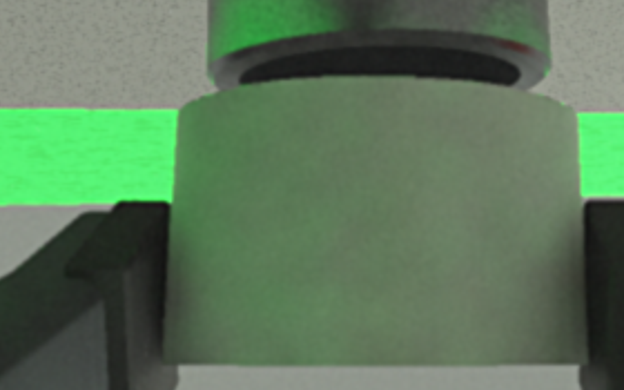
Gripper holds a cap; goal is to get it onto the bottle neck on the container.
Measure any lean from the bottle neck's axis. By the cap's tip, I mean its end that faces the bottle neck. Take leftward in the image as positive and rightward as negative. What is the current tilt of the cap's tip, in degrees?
-2°
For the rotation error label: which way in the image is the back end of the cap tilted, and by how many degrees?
Left, 2°
